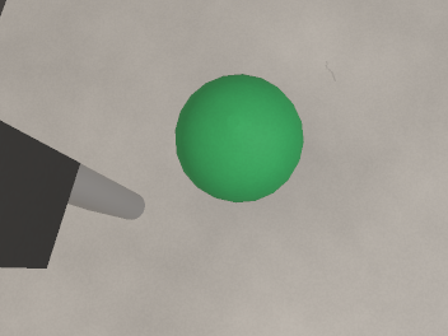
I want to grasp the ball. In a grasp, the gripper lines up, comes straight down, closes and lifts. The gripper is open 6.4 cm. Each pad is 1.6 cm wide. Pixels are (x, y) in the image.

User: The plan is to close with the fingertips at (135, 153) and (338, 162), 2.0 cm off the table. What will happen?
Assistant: It's held firmly, and lifts cleanly.
